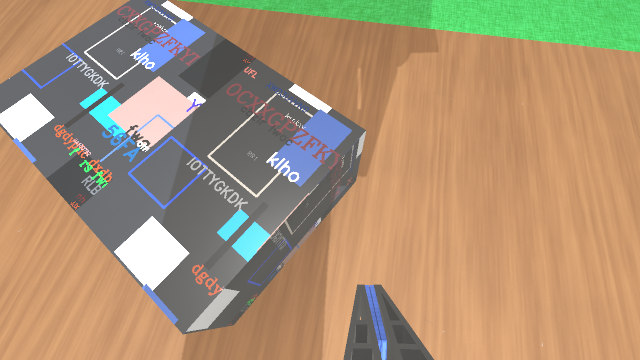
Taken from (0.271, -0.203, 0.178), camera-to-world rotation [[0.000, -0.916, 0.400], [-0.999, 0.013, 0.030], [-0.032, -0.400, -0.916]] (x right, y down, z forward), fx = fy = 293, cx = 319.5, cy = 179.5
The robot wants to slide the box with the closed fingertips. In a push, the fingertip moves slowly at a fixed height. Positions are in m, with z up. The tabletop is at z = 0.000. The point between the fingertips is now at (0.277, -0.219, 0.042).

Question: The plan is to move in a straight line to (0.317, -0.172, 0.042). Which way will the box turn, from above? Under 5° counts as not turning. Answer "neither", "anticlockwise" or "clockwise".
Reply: neither

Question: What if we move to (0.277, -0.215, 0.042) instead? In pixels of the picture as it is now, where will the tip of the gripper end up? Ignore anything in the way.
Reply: (358, 294)

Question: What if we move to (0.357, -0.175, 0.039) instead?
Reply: (279, 139)

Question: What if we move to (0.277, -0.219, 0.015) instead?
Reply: (362, 297)

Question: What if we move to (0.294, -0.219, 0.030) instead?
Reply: (362, 257)

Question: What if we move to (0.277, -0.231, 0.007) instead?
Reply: (382, 295)
